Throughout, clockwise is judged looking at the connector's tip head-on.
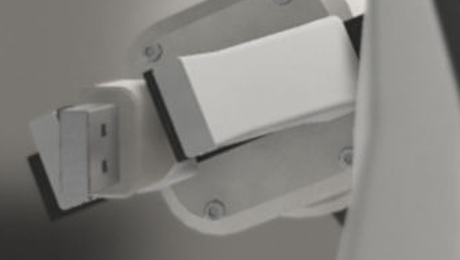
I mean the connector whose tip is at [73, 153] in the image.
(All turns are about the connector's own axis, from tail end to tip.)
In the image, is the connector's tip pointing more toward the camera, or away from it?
toward
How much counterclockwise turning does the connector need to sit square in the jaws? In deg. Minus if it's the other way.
22.2
